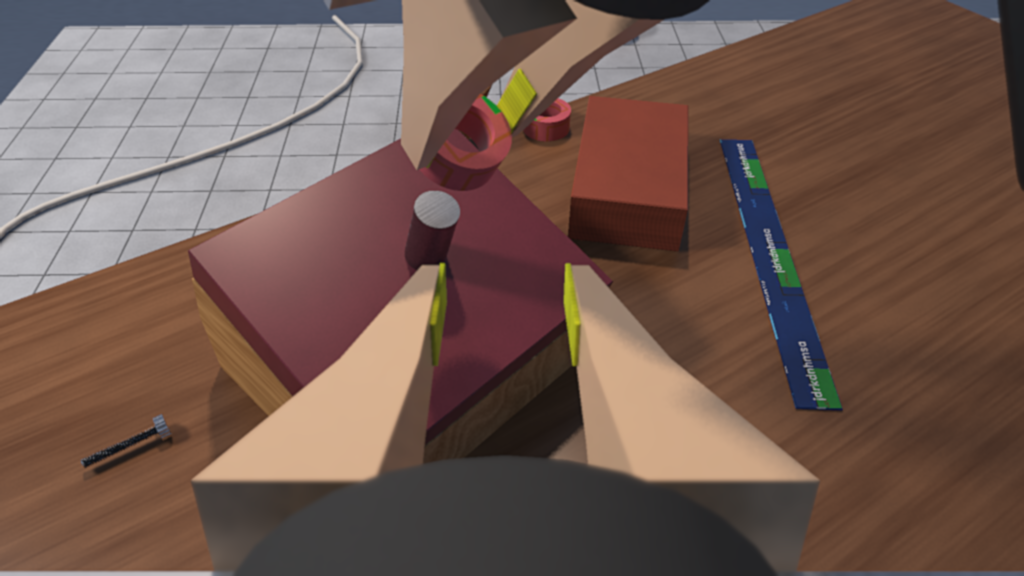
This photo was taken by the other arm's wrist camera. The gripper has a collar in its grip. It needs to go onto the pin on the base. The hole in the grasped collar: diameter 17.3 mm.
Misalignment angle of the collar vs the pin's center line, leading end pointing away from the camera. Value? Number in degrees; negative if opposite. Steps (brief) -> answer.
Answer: Leading end at (453, 151)
10 mm back along its center line: (464, 133)
If it were straight, that would be at (459, 129)
The difference has a component of 2.1 px nearer to the camera
At about 2.46 px/mm, that's 2.1 / 2.46 = 0.9 mm
Its tail end leans asin(0.9 / 10) = 5° that way, so its leading end points further from the camera
=> 5
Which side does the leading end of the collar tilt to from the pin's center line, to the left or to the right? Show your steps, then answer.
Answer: Leading end at (453, 151)
10 mm back along its center line: (464, 133)
If it were straight, that would be at (459, 129)
The difference has a component of 5.3 px to the right
At about 3.38 px/mm, that's 5.3 / 3.38 = 1.6 mm
Its tail end leans asin(1.6 / 10) = 9° that way, so its leading end points to the left
=> left
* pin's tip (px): (437, 209)
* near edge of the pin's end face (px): (432, 226)
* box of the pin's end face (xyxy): [414, 190, 459, 227]
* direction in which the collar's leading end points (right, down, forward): [-0.37, 0.39, 0.84]
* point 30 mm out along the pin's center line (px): (452, 151)
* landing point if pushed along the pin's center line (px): (438, 208)
